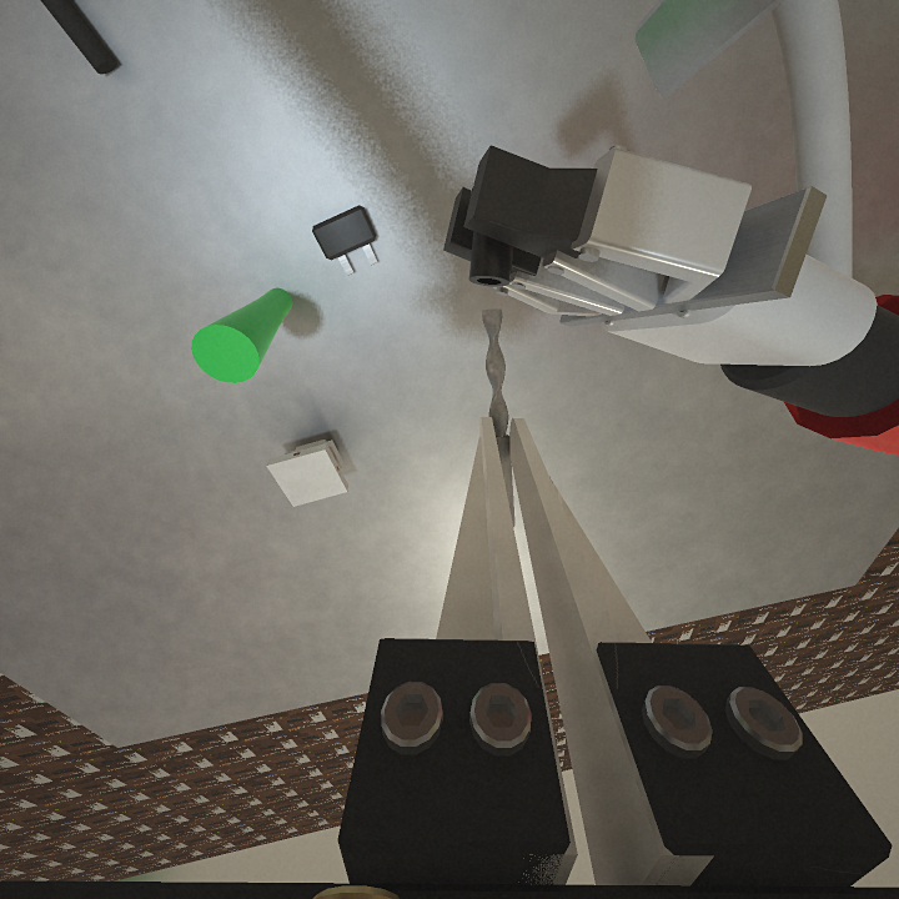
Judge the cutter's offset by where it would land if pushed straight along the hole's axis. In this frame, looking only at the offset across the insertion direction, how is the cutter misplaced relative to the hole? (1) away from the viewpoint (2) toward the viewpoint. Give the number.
2
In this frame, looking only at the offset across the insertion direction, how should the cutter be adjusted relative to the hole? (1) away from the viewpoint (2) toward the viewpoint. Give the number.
1
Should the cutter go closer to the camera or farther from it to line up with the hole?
Farther
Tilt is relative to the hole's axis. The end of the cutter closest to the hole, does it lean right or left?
It leans left.
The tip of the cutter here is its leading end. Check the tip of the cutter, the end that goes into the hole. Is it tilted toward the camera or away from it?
Toward the camera
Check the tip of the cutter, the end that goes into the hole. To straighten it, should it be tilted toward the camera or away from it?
Away from it
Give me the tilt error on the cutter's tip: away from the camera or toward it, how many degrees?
Toward the camera, 3°
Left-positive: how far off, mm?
-1.5 mm
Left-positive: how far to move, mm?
1.5 mm
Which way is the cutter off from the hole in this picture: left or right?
right
